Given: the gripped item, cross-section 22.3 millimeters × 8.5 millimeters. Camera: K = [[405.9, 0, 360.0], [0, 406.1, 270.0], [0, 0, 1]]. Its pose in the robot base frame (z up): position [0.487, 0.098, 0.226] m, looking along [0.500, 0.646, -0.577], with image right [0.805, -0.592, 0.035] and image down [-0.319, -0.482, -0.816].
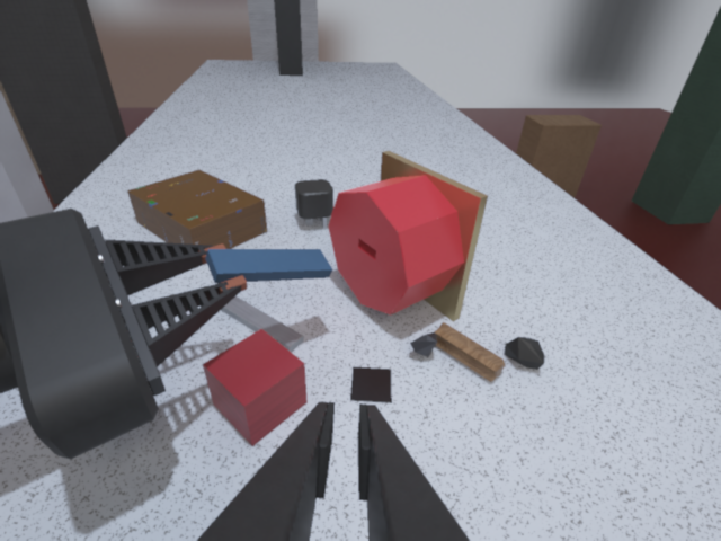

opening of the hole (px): (367, 249)
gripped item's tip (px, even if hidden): (325, 263)
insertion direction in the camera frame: [0.80, -0.32, 0.50]
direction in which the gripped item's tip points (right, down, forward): [0.77, -0.03, 0.63]
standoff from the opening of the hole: 41 mm
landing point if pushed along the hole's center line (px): (368, 247)

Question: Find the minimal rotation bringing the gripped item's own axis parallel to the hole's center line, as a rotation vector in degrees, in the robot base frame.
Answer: [0, -18, 2]

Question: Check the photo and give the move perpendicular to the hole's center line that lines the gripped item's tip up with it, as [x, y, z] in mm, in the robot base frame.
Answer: [0.0, 1.5, -2.3]

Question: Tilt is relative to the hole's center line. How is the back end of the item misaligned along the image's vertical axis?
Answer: Tilted up

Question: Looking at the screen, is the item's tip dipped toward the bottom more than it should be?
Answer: Yes

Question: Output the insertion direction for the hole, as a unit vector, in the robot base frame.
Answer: [1.00, 0.00, 0.00]

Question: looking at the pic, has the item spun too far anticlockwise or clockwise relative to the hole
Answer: clockwise

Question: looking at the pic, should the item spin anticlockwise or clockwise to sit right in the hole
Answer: anticlockwise

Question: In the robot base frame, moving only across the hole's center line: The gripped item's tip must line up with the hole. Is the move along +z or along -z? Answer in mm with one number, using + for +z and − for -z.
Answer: -2

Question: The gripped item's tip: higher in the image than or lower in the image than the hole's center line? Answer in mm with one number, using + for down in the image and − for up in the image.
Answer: -1

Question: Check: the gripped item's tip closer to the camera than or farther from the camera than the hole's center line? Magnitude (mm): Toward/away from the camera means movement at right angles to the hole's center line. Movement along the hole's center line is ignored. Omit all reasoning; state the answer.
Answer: closer, 3 mm

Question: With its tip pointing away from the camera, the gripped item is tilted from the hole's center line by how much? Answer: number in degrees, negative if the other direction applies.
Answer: 10

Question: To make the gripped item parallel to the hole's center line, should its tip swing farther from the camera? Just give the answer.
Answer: no
